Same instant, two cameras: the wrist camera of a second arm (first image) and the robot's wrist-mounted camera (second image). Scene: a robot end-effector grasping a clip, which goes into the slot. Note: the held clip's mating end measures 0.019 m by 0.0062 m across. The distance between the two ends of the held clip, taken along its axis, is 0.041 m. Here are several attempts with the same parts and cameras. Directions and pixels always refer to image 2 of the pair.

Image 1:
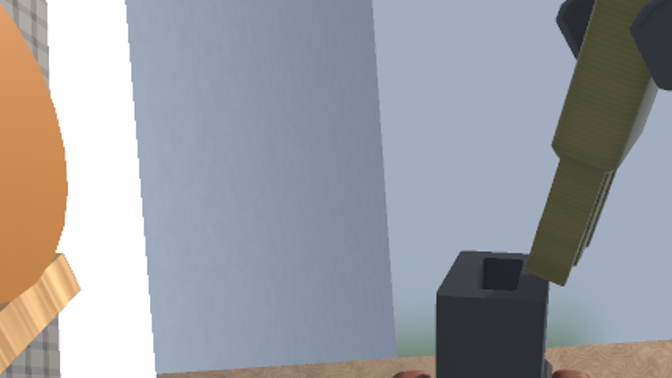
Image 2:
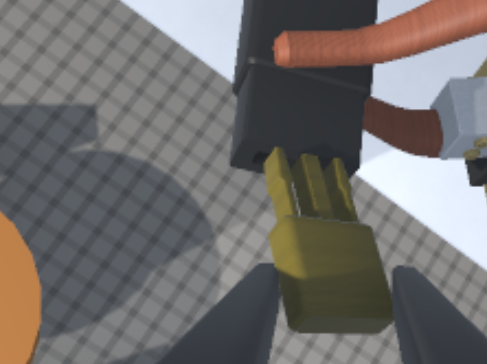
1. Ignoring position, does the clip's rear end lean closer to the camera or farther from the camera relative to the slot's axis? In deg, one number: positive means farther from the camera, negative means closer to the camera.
-10.5
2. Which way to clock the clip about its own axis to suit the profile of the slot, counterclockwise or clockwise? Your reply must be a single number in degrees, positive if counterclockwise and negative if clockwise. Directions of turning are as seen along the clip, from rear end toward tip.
11.7
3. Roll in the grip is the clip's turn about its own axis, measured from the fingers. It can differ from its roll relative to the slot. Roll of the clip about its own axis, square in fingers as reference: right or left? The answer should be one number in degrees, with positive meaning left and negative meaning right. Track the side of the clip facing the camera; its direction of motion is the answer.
-29.9

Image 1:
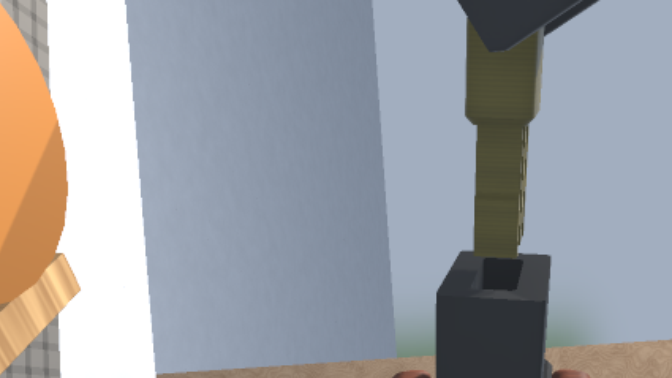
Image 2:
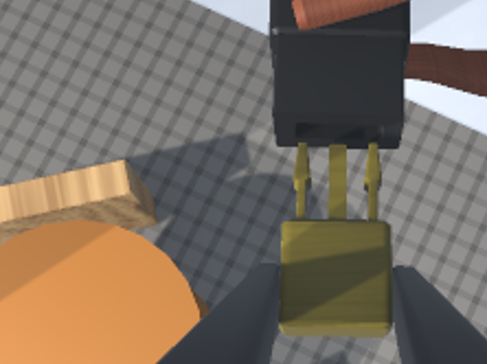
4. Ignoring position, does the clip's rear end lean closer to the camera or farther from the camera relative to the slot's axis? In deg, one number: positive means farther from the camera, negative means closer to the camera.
0.0
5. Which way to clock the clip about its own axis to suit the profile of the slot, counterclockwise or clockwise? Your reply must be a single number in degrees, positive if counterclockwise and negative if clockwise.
0.0
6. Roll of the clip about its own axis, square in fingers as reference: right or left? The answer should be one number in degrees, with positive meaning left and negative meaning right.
0.0

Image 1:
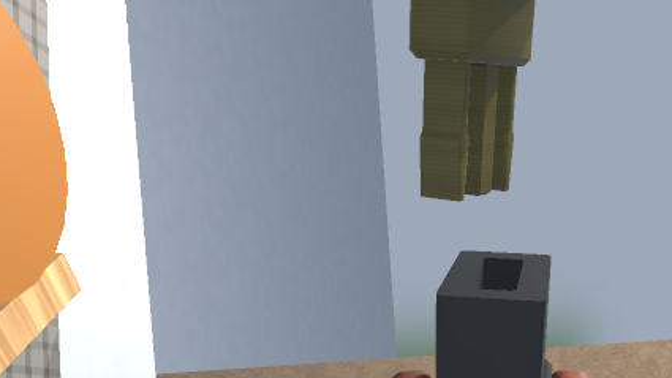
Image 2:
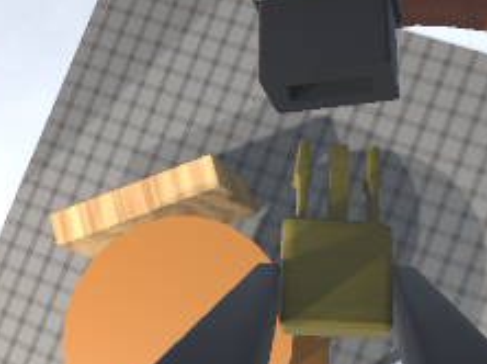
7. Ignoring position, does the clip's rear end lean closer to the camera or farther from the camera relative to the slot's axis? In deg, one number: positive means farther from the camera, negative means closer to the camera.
-1.1
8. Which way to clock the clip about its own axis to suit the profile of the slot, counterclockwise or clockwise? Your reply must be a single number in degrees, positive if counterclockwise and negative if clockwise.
20.3
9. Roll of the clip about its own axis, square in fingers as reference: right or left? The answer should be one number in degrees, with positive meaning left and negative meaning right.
-7.6

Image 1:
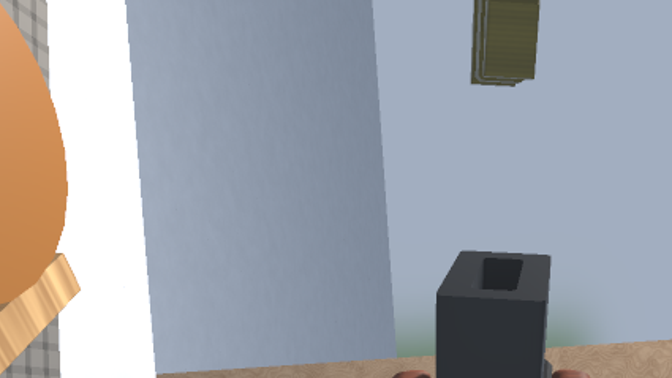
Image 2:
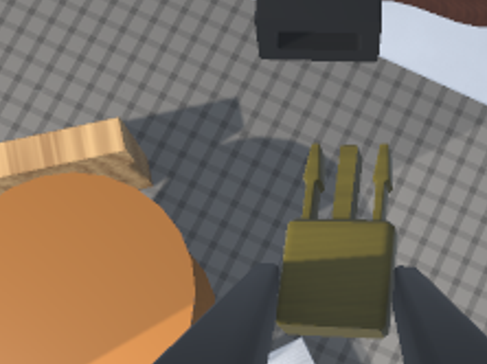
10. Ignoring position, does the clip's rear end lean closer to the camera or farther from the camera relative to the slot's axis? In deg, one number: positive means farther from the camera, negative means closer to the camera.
-0.4
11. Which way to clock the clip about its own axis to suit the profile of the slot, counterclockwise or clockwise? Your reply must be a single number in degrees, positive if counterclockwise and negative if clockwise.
-12.5
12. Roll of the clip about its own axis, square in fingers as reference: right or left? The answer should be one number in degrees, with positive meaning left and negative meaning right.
12.5
